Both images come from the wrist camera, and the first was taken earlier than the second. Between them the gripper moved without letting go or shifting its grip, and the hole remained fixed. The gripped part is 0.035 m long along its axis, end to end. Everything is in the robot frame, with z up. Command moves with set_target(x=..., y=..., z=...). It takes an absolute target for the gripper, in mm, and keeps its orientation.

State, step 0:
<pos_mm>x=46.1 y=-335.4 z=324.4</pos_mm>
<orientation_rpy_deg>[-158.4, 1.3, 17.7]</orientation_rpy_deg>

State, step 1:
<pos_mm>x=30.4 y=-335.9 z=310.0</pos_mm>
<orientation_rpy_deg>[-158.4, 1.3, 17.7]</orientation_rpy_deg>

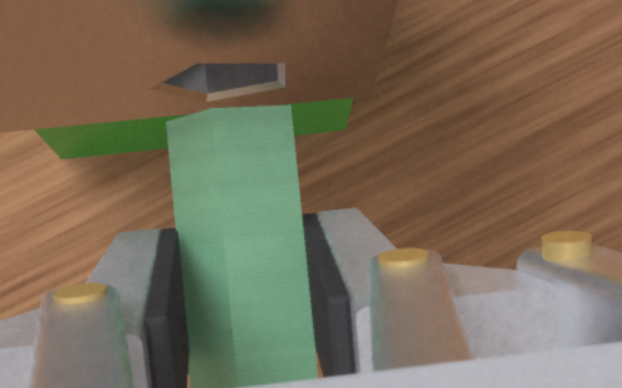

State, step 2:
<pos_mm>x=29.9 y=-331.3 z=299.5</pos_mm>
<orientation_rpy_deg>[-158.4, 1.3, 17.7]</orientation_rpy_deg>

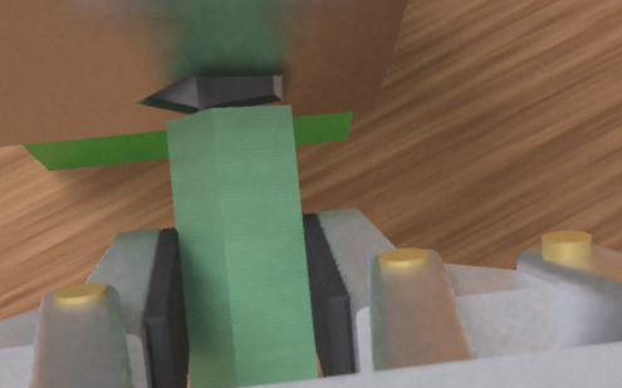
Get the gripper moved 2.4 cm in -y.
set_target(x=29.9, y=-355.3, z=299.5)

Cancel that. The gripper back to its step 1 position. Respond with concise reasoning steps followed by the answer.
Now at x=29.9 y=-331.3 z=299.5
Move by x=0.5 y=-4.6 z=10.5
x: 29.9 + 0.5 = 30.4
y: -331.3 - 4.6 = -335.9
z: 299.5 + 10.5 = 310.0
Answer: set_target(x=30.4, y=-335.9, z=310.0)

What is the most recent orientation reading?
[-158.4, 1.3, 17.7]
